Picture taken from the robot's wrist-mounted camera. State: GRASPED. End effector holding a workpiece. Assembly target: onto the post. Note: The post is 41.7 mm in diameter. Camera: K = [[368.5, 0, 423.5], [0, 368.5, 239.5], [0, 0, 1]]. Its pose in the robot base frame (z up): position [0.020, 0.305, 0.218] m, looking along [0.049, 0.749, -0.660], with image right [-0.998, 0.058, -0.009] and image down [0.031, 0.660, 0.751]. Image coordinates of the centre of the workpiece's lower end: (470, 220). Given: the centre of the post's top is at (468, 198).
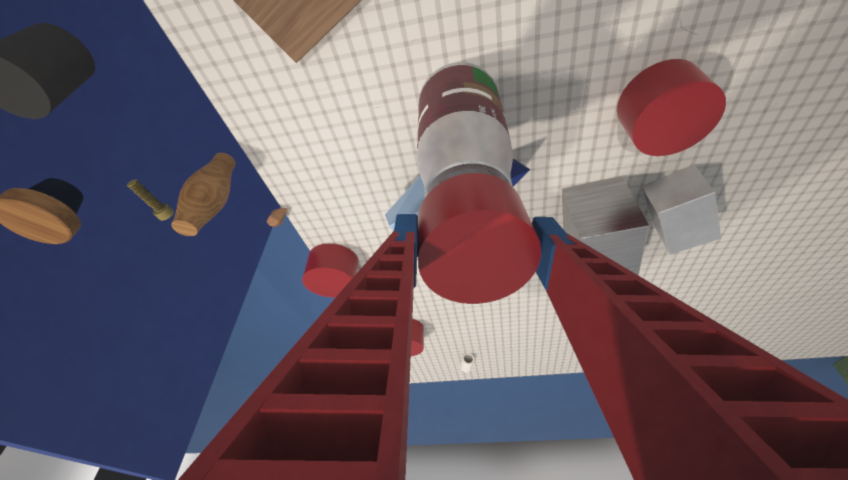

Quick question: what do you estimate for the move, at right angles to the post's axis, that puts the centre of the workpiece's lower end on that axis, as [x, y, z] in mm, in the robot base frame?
[-0.2, -0.2, 0.0]
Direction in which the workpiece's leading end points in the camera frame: [-0.02, -0.61, 0.79]
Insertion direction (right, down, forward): [0.01, -0.75, 0.66]

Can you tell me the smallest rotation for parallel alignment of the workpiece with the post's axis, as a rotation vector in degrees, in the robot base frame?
[-11, 2, 0]
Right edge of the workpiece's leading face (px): (523, 212)
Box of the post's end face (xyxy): [425, 163, 511, 227]

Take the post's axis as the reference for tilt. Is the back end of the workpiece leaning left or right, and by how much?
Right, 3°

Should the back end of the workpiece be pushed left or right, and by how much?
Left, 3°

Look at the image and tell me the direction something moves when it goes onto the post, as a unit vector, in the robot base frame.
[0.00, 0.00, -1.00]

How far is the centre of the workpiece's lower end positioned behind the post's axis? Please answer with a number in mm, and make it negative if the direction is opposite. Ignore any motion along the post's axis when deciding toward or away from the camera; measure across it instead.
0
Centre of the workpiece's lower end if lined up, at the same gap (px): (470, 220)

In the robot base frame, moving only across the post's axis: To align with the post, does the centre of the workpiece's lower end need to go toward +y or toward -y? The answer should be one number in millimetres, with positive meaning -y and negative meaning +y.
0

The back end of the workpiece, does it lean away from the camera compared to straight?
No

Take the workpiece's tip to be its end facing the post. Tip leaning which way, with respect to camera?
Away from the camera.

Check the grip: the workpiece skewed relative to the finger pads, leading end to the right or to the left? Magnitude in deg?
1 degree left
